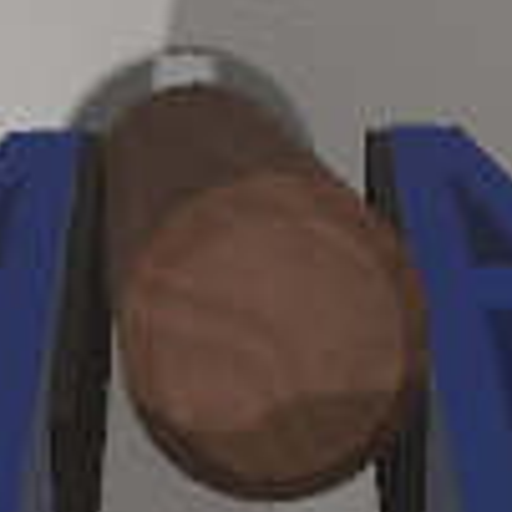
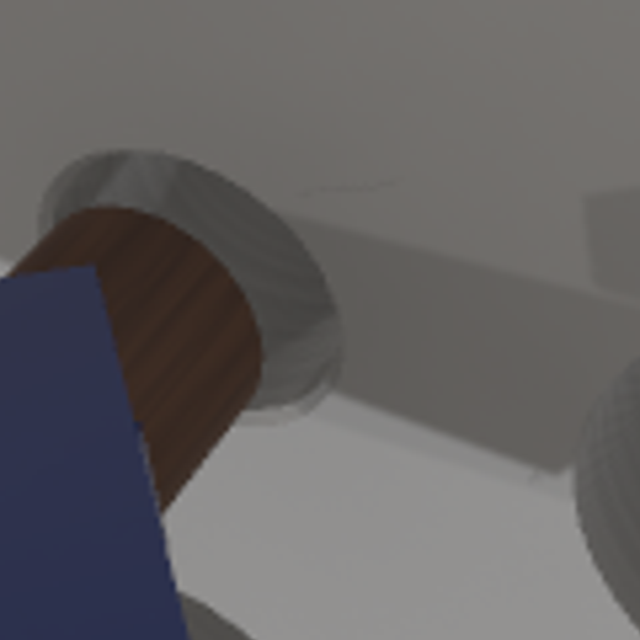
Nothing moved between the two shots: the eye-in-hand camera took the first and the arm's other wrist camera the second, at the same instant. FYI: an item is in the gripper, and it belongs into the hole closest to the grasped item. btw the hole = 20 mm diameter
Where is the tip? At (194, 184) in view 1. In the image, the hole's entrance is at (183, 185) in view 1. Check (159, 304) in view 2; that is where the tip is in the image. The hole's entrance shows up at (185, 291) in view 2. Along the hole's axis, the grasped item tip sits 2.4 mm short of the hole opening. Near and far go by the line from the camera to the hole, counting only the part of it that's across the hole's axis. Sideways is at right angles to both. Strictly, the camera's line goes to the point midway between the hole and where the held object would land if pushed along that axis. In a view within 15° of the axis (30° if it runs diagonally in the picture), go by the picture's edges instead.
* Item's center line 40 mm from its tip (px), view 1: (256, 300)
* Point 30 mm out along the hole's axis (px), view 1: (170, 261)
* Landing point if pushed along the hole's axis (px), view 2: (178, 279)
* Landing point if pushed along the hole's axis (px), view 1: (194, 179)

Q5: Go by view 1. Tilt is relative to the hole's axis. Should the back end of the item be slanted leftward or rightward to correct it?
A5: It should be slanted leftward.

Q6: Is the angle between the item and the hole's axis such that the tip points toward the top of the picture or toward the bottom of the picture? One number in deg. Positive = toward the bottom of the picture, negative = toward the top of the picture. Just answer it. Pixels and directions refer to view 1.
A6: 0

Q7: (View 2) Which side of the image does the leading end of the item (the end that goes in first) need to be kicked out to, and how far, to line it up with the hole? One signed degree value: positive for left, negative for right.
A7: 3°

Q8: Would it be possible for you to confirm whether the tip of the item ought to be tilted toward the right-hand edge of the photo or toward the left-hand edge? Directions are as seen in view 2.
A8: It ought to be tilted toward the left-hand edge.
